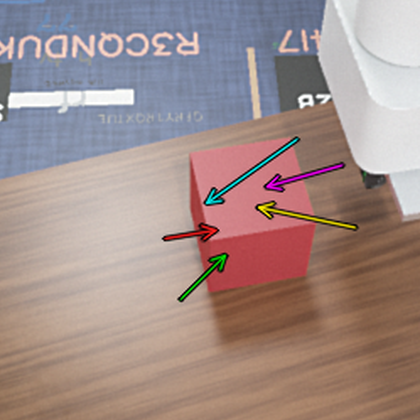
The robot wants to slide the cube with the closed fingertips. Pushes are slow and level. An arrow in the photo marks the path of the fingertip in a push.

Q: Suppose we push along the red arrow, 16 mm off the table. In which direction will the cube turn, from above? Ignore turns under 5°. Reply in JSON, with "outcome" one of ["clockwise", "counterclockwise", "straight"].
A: {"outcome": "straight"}
